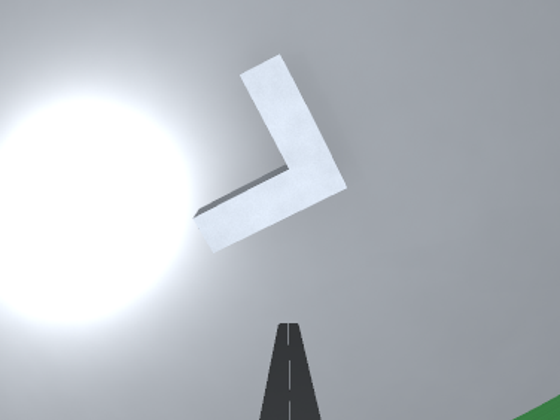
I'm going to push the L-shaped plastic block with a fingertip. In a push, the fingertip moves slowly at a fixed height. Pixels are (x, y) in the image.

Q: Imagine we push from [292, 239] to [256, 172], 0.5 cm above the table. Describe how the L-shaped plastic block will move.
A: It slides, and turns clockwise by about 25° (seen from above).
